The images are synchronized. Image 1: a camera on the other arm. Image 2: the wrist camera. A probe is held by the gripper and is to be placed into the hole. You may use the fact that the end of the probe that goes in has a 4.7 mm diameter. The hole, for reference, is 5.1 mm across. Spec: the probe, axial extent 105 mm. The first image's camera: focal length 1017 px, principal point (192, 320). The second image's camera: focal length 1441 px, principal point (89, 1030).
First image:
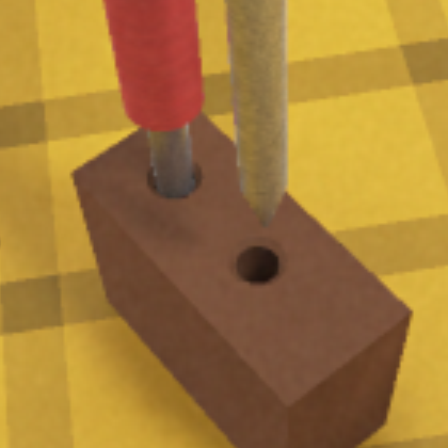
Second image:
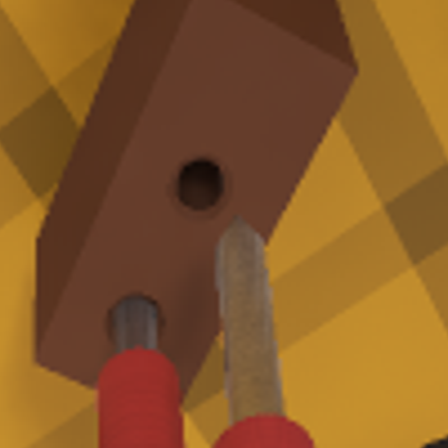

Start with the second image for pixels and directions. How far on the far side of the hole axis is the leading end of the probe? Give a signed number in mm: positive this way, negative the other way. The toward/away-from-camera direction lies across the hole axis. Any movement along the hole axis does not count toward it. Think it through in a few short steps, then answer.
The second image: tip at (236, 218), hole at (200, 188)
The first image: tip at (265, 224), hole at (257, 260)
Let g be the gap along the axis, d the offset away from the second image's camera, and s the offset to the right in the second image
s ≈ 3.2 mm
In the second image it looks 3.1 mm out along the axis: 0.39 g + 0.92 d - 0.02 s = 3.1
In the first image it looks 3.7 mm out along the axis: 0.53 g + 0.22 d - 0.82 s = 3.7
Solving: g = 12.7 mm, d = -2.0 mm
Final answer: -2.0
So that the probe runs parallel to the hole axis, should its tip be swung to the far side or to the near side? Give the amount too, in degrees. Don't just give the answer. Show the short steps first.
If it were straight, the probe would be seen about 24° from end-on
It's seen about 25° from end-on
Its tail end leans 25 - 24 = 1° to the far side, so its tip points to the near side
Final answer: 1° to the far side
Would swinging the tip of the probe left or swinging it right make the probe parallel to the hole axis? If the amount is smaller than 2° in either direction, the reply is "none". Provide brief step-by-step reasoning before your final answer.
Tip at (236, 218)
30 mm back along its center line: (254, 385)
If it were straight, that would be at (260, 375)
The difference has a component of 7.8 px left
At about 11.81 px/mm, that's 7.8 / 11.81 = 0.7 mm
Its tail end leans asin(0.7 / 30) = 1° that way, so its tip points right
Final answer: none
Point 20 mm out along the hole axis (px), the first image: (254, 151)
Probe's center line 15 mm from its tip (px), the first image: (261, 126)
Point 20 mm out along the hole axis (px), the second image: (211, 279)
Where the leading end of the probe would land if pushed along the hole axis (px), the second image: (228, 163)
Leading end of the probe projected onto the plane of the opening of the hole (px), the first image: (266, 287)
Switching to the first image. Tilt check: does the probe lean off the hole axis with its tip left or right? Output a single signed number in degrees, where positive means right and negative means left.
1
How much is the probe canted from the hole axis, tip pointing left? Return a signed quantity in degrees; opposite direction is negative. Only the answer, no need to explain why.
-1
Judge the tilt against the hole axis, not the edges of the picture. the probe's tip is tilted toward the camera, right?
yes
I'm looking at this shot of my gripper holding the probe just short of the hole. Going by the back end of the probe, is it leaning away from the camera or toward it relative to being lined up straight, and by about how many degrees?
Away from the camera, 2°
